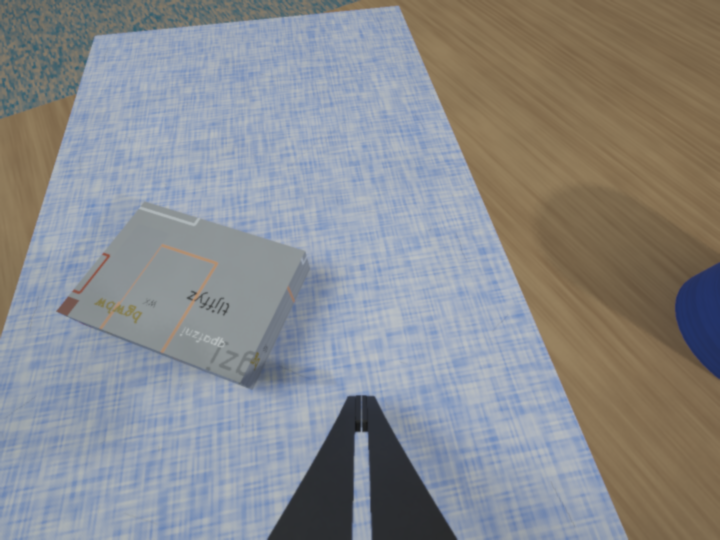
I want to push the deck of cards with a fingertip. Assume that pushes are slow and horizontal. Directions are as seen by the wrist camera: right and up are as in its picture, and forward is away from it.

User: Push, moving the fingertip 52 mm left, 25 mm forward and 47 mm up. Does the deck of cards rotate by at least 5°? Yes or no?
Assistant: Yes

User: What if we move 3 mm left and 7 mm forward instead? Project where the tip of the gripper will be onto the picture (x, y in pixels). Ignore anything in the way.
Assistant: (354, 393)
